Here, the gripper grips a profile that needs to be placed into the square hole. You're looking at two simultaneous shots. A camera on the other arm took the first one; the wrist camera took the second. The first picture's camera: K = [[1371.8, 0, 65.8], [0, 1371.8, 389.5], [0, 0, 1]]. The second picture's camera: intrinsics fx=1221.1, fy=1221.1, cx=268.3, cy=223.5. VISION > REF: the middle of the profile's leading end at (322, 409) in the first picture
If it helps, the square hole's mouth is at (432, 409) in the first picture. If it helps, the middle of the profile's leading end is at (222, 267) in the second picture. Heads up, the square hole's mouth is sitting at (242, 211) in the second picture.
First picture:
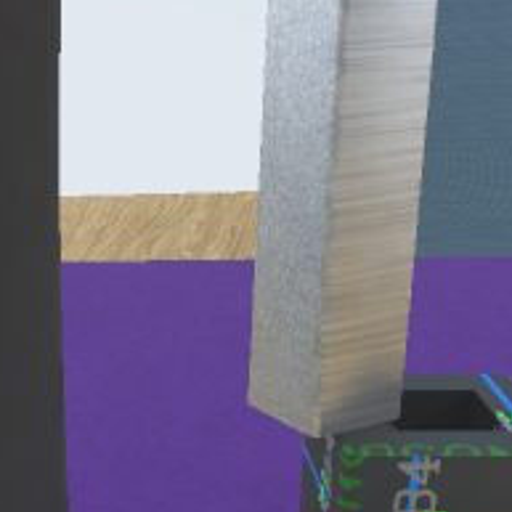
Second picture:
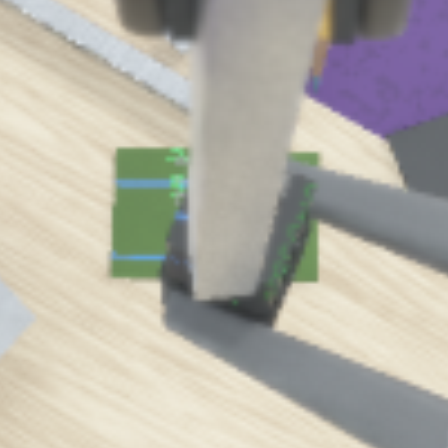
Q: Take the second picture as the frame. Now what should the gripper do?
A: Twist the profile 29° clockwise, as seen from its rear end. Shift the profile 2.0 mm right and 9.9 mm farther from the camera. Then push it straight in.
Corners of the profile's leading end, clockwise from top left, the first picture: (244, 402), (330, 383), (403, 417), (314, 438)
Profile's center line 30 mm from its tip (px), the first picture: (346, 70)
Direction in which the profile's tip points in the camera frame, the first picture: [0.00, 0.94, 0.35]
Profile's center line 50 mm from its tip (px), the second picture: (234, 161)
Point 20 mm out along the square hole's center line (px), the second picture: (248, 170)
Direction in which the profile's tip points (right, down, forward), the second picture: [-0.07, 0.29, 0.95]
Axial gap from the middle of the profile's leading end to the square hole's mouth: 0.1 mm
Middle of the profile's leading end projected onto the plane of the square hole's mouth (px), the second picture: (222, 267)
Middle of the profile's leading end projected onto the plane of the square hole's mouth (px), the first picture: (322, 411)
